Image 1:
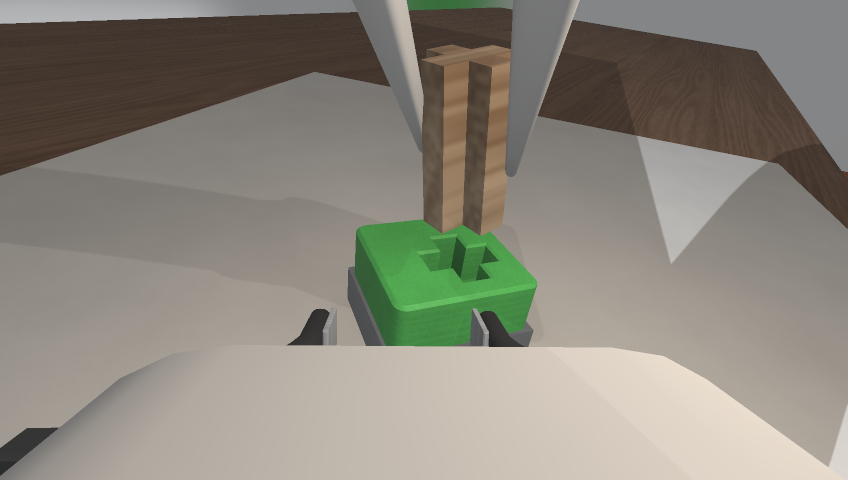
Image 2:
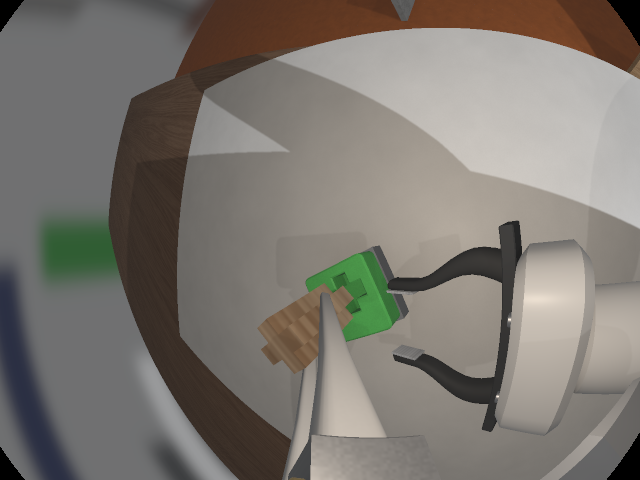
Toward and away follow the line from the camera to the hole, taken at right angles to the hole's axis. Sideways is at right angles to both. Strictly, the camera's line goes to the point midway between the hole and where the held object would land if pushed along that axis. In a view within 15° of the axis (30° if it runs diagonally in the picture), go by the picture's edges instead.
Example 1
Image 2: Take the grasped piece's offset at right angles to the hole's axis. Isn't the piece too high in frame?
No
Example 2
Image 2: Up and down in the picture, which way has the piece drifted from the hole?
Down
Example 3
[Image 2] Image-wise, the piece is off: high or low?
Low
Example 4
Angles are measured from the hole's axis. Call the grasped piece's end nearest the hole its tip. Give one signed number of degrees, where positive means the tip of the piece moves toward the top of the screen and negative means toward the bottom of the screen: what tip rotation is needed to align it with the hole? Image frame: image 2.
-8
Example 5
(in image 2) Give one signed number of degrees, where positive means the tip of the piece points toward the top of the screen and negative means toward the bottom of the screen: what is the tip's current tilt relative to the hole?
8
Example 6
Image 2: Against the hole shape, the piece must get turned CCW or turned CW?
CW
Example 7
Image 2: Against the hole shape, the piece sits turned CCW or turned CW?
CCW
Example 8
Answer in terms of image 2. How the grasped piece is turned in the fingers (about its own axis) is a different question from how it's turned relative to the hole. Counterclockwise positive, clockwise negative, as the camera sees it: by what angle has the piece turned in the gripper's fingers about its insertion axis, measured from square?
-29°
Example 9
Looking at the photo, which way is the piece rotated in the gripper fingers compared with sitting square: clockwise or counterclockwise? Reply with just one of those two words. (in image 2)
clockwise
